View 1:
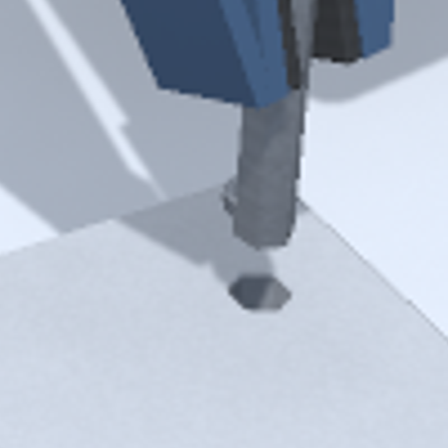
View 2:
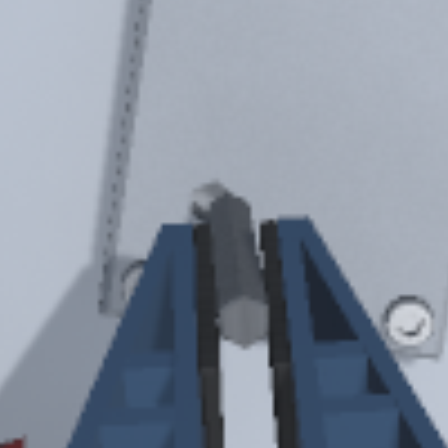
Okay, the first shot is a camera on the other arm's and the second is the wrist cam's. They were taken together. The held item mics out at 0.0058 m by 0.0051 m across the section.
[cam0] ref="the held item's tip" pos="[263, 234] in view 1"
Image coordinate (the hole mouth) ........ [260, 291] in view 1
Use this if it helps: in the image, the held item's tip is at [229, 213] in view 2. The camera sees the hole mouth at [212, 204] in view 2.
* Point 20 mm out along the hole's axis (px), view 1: [275, 116]
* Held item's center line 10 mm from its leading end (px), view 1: [271, 144]
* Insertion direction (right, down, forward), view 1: [0.00, 0.85, 0.52]
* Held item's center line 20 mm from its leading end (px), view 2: [236, 268]
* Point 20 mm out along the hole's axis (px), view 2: [217, 256]
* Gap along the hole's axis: 8.5 mm
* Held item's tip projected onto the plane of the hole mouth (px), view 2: [226, 193]
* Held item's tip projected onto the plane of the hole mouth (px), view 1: [256, 306]
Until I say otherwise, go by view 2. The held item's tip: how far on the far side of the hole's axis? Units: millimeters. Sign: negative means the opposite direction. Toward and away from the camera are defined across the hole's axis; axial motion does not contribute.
-1.3
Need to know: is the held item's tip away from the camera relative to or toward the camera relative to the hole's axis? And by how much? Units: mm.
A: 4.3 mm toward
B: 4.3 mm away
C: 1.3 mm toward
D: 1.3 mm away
C
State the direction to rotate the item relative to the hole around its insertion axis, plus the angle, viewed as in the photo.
clockwise, 12°
